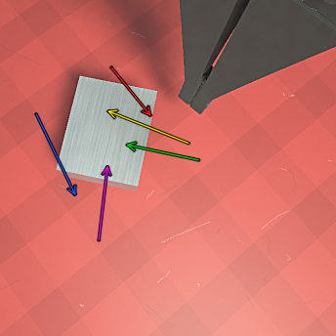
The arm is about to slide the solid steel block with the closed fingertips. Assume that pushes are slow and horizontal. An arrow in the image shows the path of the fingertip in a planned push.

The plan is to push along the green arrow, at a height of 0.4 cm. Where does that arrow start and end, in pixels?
From (198, 160) to (127, 144)

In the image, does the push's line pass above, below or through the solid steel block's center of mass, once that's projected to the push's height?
Through it

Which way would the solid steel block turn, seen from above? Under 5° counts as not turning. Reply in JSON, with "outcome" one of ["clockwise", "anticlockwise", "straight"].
{"outcome": "straight"}
